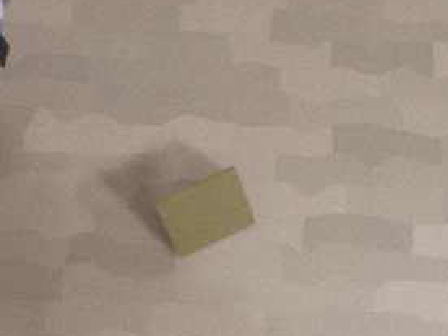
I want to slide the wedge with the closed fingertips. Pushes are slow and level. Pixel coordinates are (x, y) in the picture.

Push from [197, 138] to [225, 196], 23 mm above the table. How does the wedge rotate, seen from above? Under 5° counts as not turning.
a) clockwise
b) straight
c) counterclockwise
a
